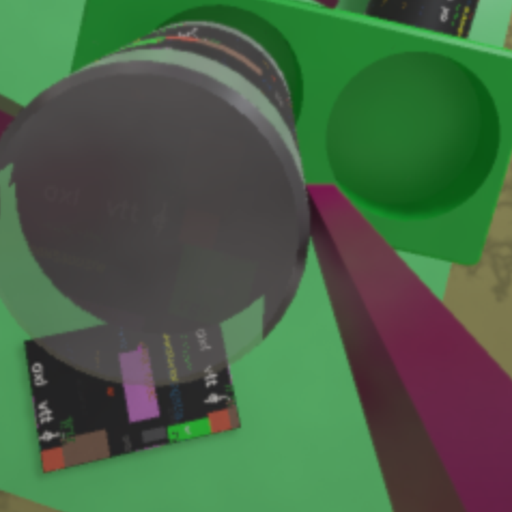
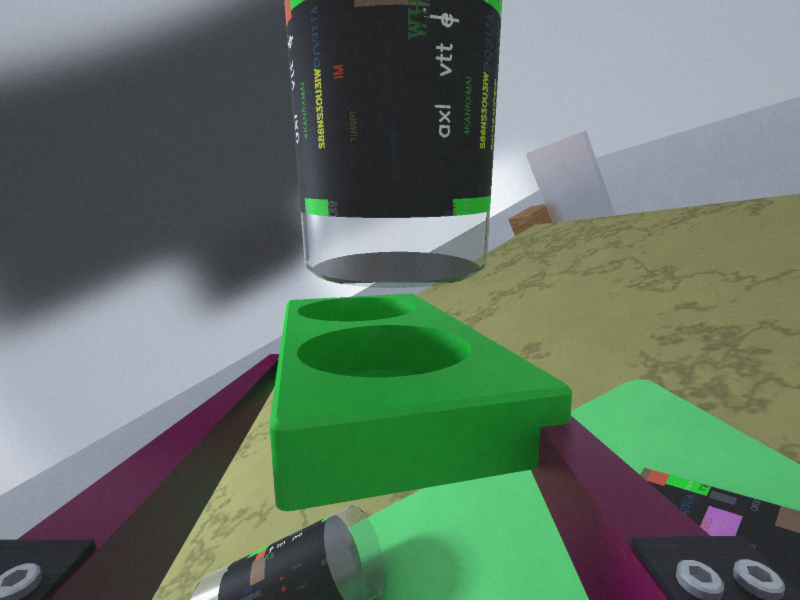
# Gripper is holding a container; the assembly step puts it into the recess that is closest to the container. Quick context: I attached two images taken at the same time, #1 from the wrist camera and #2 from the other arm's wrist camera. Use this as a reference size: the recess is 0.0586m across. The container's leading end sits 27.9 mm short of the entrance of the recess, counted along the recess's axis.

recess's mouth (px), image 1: x=215, y=92
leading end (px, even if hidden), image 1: x=197, y=114
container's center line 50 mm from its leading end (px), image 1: x=180, y=147
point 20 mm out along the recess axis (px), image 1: x=218, y=104
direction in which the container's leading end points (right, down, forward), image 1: [0.11, -0.12, 0.99]
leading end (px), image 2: x=396, y=266
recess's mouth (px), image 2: x=384, y=345
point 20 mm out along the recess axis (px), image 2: x=383, y=288
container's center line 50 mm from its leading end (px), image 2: x=394, y=93
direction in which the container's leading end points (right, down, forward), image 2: [0.01, 0.96, 0.29]
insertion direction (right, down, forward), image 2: [0.01, 0.98, 0.18]
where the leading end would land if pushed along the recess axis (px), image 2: x=397, y=350
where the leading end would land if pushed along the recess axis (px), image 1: x=195, y=97
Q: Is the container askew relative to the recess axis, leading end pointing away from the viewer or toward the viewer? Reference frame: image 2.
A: away
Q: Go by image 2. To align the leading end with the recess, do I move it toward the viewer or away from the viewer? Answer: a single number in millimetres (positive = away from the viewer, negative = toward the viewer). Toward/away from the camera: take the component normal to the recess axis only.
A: +5.3
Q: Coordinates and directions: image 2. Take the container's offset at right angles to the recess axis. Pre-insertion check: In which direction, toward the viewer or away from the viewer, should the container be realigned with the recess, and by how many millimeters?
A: Away from the viewer, 5.3 mm
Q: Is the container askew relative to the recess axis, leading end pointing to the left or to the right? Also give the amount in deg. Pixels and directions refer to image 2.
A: left, 0.2°
